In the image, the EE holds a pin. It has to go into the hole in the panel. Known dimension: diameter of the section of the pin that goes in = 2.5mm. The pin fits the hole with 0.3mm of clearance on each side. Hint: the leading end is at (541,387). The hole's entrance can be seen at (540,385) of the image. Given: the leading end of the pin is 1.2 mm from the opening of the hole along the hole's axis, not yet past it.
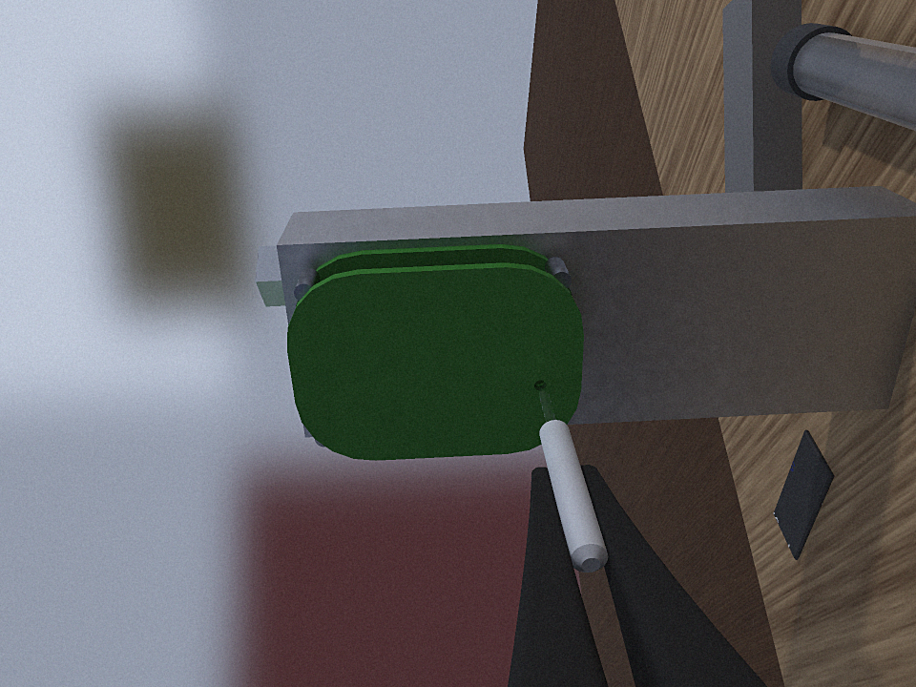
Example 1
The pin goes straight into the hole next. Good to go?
Yes. It's lined up and straight, so push it straight in.
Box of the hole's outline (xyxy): [534, 380, 546, 390]
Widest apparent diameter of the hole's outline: 12 px
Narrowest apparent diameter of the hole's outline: 10 px
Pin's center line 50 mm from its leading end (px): (578,518)
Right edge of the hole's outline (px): (546,383)
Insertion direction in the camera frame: [-0.03, -0.45, 0.89]
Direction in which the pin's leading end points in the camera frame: [-0.03, -0.45, 0.89]
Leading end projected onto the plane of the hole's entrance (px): (541,384)
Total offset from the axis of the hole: 0.3 mm
